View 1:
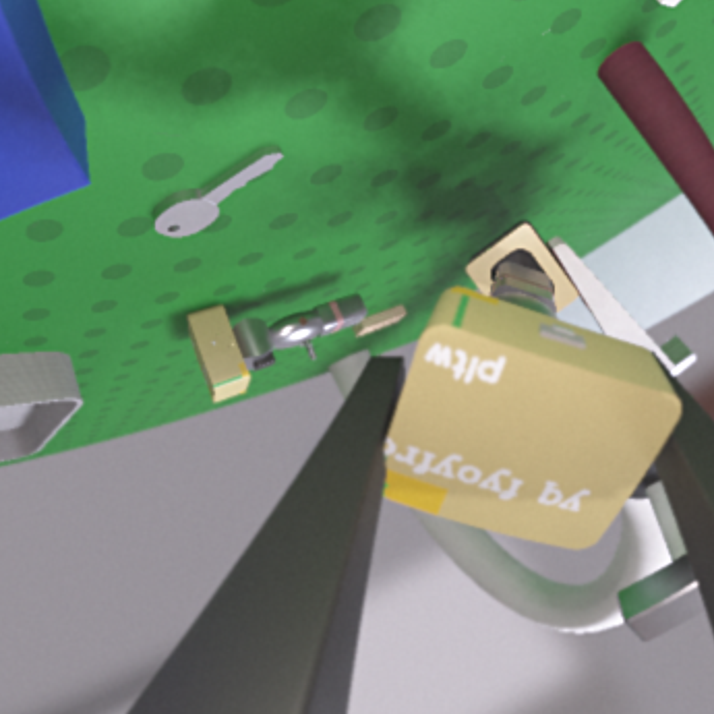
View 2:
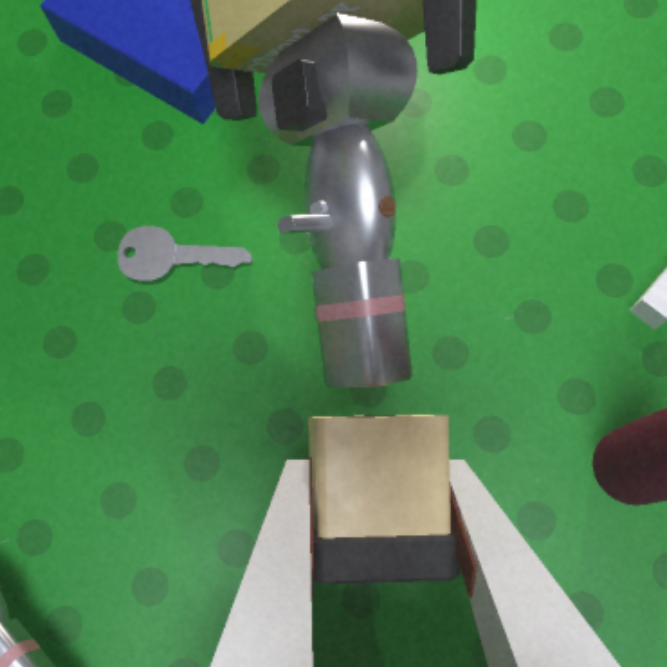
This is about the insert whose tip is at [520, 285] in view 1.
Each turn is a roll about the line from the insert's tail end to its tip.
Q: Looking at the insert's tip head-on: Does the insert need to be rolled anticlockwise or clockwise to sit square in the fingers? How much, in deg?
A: Clockwise, 19°
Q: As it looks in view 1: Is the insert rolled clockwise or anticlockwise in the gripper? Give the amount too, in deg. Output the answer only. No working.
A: Clockwise, 19°
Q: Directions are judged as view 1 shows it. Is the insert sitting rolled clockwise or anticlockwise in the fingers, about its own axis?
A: Clockwise
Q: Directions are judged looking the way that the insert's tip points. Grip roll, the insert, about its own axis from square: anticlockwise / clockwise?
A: Clockwise
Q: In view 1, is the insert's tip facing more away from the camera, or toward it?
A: Away
